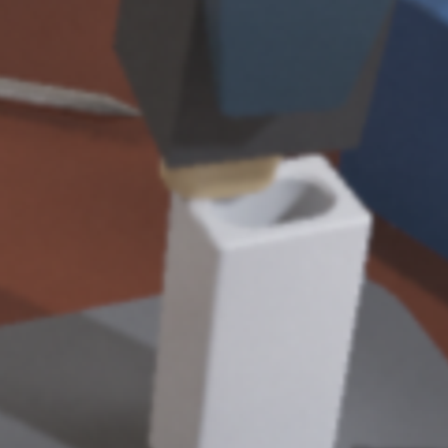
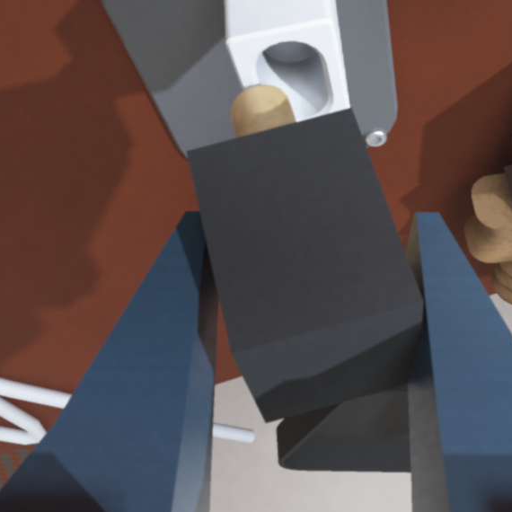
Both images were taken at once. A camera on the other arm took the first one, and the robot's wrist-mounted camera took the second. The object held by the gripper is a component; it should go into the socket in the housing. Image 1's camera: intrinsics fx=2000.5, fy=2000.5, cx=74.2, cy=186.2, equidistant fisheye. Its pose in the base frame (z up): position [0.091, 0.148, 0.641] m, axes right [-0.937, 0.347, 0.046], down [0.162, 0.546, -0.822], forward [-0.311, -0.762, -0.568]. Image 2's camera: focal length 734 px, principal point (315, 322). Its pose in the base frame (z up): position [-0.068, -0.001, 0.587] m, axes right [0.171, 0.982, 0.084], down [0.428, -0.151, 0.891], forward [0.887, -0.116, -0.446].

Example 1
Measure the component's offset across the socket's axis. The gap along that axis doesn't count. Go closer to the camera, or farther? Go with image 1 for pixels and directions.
Closer.
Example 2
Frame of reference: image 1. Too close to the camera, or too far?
Too far.
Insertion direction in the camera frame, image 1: [-0.05, 0.82, 0.57]
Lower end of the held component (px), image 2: (263, 120)
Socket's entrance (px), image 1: (271, 198)
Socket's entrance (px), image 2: (293, 86)
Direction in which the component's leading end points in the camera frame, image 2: [-0.25, -0.86, 0.45]
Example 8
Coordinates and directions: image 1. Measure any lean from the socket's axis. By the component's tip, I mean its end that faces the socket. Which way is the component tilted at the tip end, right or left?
Left
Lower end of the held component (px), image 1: (218, 173)
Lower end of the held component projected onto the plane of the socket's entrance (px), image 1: (217, 179)
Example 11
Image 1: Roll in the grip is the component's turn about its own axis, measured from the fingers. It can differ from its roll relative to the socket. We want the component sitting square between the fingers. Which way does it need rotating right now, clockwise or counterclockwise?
It needs rotating clockwise, by 6°.
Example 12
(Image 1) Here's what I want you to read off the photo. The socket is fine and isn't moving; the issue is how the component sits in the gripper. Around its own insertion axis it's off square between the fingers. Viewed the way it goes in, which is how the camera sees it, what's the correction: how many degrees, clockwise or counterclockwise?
6 degrees clockwise
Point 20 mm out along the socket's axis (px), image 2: (305, 213)
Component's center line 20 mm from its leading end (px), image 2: (297, 239)
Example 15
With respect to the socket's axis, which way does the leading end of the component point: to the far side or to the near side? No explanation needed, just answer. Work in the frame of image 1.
Far side
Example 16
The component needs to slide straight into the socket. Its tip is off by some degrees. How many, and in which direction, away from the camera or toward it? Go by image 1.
9 degrees, away from the camera.
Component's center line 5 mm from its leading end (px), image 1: (225, 140)
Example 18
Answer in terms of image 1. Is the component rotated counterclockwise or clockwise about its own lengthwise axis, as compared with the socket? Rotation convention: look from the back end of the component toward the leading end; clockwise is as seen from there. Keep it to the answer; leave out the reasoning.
Clockwise
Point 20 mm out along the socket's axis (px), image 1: (290, 41)
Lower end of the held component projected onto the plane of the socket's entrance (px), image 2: (262, 116)
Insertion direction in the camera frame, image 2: [-0.08, -0.89, 0.45]
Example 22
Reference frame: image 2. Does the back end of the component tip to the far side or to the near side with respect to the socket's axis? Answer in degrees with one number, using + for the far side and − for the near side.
-1
